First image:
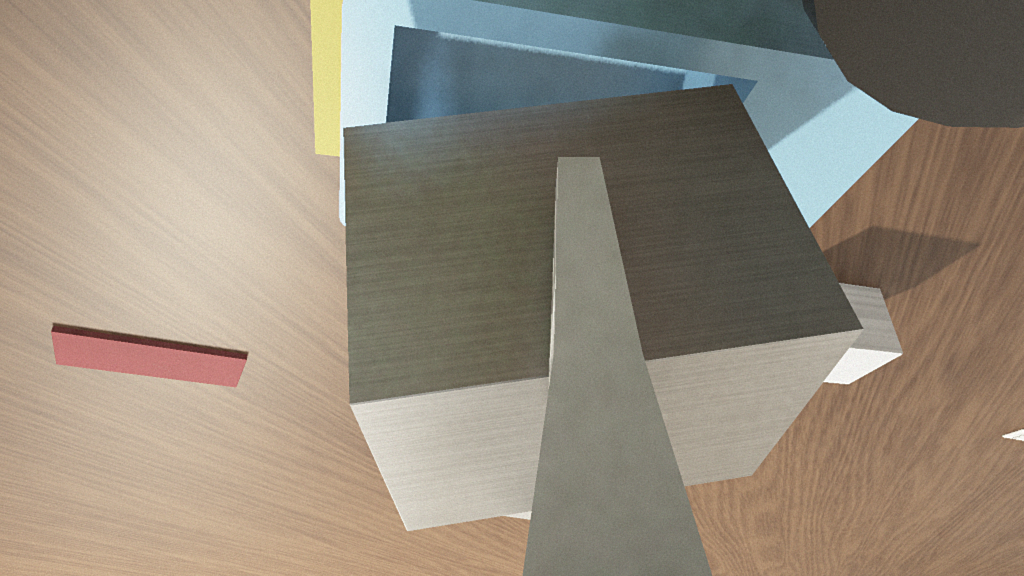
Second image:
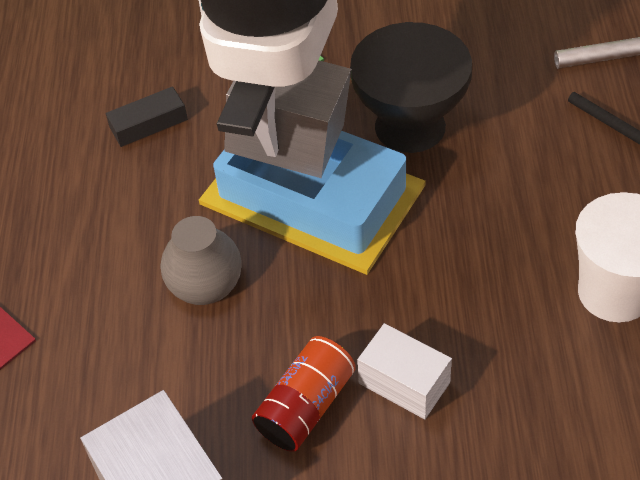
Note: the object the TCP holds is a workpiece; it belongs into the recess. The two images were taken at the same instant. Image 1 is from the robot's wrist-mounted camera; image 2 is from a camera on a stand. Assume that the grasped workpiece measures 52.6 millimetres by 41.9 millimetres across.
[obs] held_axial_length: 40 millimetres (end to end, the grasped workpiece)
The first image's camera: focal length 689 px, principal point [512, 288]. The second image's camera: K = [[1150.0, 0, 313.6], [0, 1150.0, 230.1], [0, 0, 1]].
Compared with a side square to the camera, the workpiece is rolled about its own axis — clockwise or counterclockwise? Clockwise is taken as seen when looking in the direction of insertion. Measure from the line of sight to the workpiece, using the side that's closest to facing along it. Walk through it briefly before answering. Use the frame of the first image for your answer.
Across its leading end, its midline runs from [371, 230] to [699, 189]
Square to the camera, that would run from [379, 249] to [703, 169]
So it's rolled about 10° clockwise
Answer: clockwise
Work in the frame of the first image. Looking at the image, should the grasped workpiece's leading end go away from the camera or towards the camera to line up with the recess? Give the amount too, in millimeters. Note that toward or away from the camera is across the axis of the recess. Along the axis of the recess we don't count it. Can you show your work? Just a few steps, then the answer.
The first image: leading end at [538, 210], recess at [547, 155]
The second image: leading end at [285, 138], recess at [290, 154]
Let g be the gap along the axis, d the offset away from the first image's camera, and s the offset to the right in the first image
s ≈ -2.1 mm
In the first image it looks 8.3 mm out along the axis: 0.75 g + 0.66 d + 0.01 s = 8.3
In the second image it looks 8.5 mm out along the axis: 0.67 g - 0.71 d - 0.22 s = 8.5
Solving: g = 11.5 mm, d = -0.5 mm
Answer: 0.5 mm away
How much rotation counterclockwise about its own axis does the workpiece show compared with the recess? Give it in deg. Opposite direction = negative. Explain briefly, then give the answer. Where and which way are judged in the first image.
Across its leading end, its midline runs from [371, 230] to [699, 189]
Matched to the recess, that would run from [368, 205] to [688, 214]
So it's rolled about 13° counterclockwise
Answer: 13
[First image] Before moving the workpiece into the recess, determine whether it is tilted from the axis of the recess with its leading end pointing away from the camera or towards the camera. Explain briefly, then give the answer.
Leading end at [538, 210]
10 mm back along its center line: [550, 259]
If it were straight, that would be at [542, 263]
The difference has a component of 2.7 px towards the camera
At about 3.58 px/mm, that's 2.7 / 3.58 = 0.8 mm
Its back end leans asin(0.8 / 10) = 5° that way, so its leading end points away from the camera
Answer: away
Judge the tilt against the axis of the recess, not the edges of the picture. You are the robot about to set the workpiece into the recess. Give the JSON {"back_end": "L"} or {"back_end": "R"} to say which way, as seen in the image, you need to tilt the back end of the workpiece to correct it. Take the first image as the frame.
{"back_end": "L"}
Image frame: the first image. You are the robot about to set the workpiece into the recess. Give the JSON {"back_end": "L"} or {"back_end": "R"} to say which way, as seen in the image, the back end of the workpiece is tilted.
{"back_end": "R"}
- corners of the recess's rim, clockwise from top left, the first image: [394, 25], [758, 80], [648, 241], [377, 215]
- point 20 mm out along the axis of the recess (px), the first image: [556, 255]
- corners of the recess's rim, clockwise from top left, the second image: [268, 111], [353, 144], [314, 199], [226, 164]
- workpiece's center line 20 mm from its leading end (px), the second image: [287, 110]
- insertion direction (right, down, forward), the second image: [0.06, 0.61, 0.79]
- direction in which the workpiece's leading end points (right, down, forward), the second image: [-0.08, 0.65, 0.76]
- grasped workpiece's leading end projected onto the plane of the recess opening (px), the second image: [286, 152]
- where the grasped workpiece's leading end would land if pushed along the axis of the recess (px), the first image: [534, 154]
